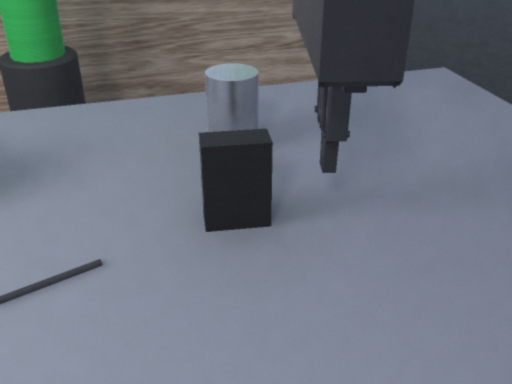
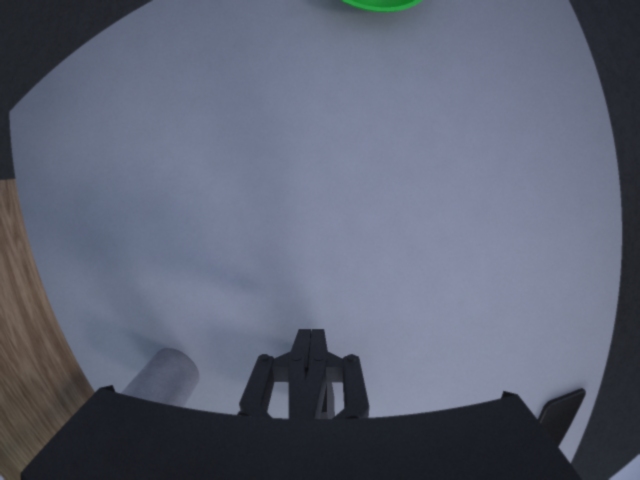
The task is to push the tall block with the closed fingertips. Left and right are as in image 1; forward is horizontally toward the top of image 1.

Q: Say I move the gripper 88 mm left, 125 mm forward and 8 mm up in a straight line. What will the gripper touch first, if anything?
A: The solid steel cylinder
